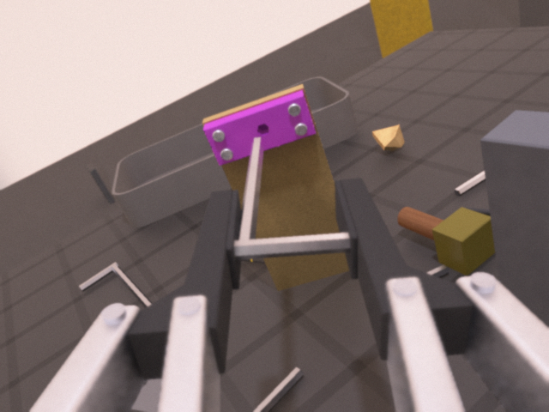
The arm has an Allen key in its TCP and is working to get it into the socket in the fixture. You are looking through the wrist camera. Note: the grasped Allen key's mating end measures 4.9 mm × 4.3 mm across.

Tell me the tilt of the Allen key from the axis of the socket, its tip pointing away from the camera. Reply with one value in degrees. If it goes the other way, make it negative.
1

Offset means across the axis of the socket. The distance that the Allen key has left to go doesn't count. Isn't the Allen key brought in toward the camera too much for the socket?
Yes

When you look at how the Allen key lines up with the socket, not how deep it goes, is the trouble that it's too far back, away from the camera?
No

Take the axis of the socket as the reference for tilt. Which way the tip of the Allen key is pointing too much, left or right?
It points too much to the right.

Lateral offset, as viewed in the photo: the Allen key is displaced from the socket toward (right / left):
Left

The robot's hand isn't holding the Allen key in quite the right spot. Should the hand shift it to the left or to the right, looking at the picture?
It should shift it to the right.
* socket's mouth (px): (263, 129)
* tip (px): (258, 142)
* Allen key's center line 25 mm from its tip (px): (254, 168)
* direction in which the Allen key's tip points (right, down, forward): [0.01, -0.48, 0.88]
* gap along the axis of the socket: 17 mm
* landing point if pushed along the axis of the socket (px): (258, 126)
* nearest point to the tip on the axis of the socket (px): (263, 145)
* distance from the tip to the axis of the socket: 2 mm
